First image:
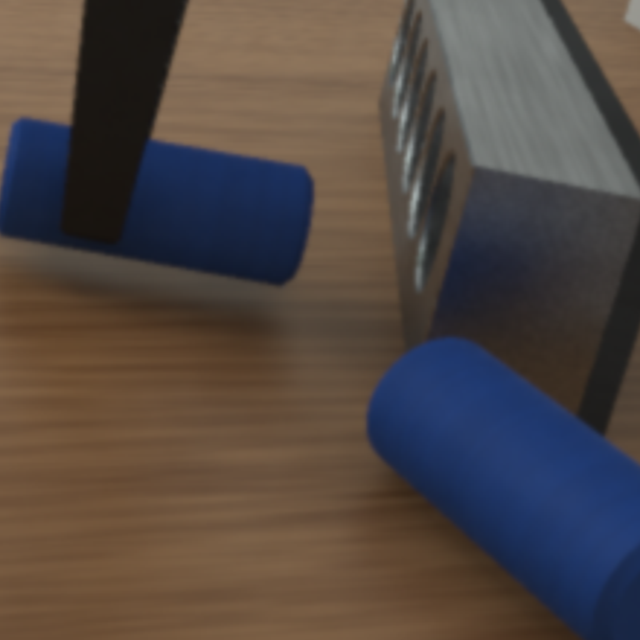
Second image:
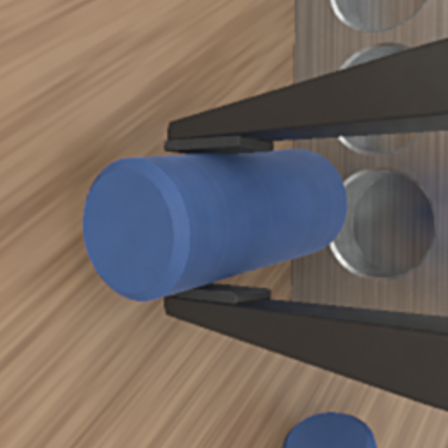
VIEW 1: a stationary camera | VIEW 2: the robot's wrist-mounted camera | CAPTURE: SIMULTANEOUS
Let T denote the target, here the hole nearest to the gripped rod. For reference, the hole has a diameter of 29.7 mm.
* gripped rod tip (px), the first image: (300, 227)
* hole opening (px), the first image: (434, 220)
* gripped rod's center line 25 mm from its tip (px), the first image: (186, 207)
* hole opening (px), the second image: (378, 224)
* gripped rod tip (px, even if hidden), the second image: (301, 201)
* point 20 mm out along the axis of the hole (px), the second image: (346, 223)
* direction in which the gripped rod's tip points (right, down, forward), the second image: [0.65, -0.09, 0.75]
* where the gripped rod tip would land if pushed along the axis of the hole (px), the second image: (346, 203)
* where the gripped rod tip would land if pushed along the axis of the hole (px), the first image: (422, 253)
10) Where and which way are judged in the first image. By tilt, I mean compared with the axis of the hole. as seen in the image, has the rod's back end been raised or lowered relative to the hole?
it's been lowered.
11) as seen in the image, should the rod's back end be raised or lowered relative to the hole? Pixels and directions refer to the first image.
it should be raised.
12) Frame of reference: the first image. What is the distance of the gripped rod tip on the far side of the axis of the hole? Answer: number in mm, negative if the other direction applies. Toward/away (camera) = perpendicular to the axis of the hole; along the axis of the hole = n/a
8.3
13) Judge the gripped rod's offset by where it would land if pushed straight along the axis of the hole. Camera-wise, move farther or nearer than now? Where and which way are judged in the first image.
Nearer
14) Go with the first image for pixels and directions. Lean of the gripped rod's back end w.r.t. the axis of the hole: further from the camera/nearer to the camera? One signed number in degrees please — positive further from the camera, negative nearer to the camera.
-6
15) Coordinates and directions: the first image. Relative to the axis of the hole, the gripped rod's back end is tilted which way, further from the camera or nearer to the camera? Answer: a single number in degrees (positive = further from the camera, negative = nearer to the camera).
-6
